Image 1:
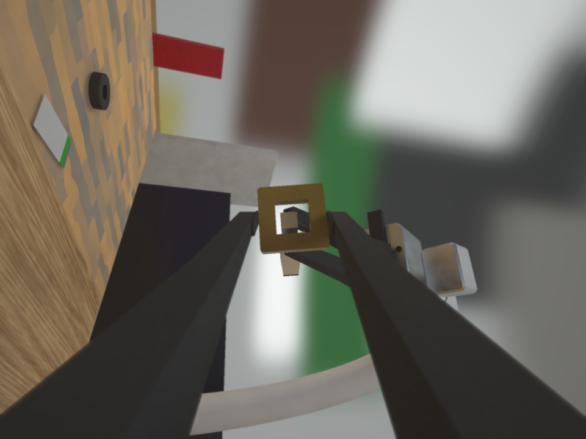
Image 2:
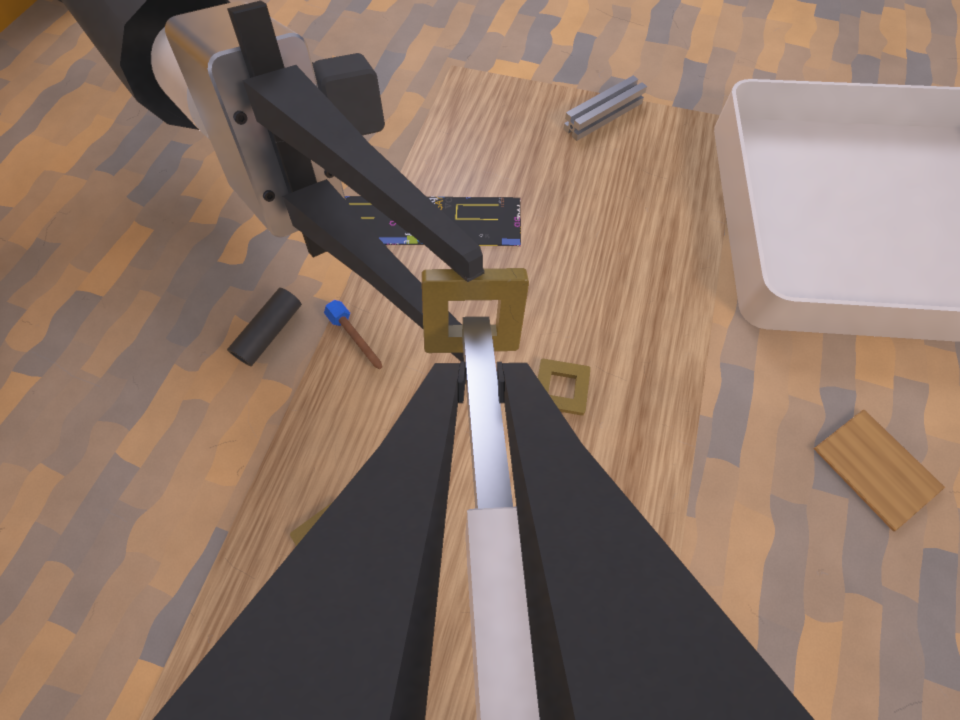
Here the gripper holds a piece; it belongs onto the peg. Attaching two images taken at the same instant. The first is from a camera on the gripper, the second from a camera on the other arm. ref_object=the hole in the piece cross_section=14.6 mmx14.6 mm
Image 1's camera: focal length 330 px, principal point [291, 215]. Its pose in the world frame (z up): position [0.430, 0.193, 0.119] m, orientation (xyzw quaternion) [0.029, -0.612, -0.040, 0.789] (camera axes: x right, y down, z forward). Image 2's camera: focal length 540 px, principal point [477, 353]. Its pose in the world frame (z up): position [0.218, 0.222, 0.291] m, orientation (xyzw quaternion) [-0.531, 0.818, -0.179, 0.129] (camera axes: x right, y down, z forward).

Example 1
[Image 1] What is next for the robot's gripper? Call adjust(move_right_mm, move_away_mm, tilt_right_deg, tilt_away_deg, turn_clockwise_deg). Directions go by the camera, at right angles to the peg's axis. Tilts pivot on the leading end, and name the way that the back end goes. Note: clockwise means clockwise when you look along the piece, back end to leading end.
adjust(-1.6, 0.3, 0, 0, 0)

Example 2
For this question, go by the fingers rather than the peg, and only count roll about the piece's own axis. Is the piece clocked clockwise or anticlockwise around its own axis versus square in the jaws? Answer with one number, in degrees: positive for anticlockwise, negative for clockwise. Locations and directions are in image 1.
4.5
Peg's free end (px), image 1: [288, 220]
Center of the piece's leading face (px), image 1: [292, 219]
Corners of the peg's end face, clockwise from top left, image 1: [279, 212], [296, 211], [298, 227], [281, 228]
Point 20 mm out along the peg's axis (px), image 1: [288, 204]
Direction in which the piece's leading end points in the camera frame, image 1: [0.00, 0.31, 0.95]
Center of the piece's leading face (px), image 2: [473, 319]
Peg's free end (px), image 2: [475, 325]
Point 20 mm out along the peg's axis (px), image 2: [470, 279]
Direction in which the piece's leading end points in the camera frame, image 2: [0.08, 0.75, -0.66]
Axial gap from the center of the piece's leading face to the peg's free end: 1.1 mm
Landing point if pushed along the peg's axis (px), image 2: [474, 322]
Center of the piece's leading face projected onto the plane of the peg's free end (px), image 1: [292, 220]
